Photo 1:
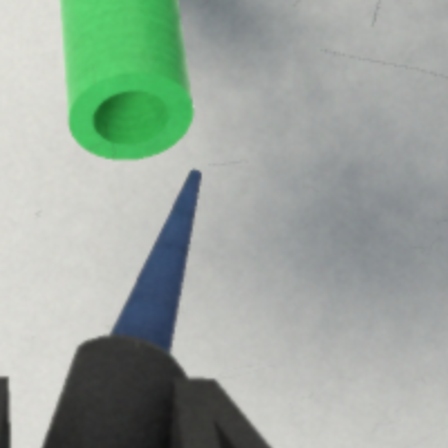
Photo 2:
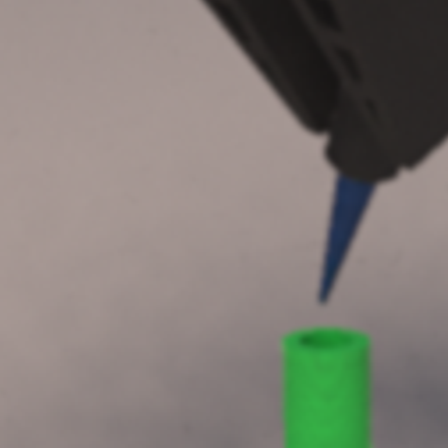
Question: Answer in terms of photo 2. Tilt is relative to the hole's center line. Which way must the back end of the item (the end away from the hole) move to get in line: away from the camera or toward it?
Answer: Away from the camera

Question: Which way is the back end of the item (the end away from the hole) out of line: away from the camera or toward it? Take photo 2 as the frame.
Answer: Toward it

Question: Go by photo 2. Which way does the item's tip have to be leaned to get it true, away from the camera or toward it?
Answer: Toward

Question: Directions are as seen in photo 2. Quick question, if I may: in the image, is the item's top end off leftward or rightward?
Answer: It is off 14° rightward.

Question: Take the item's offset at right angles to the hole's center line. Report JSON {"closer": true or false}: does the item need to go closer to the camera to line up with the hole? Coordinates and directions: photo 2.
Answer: {"closer": true}
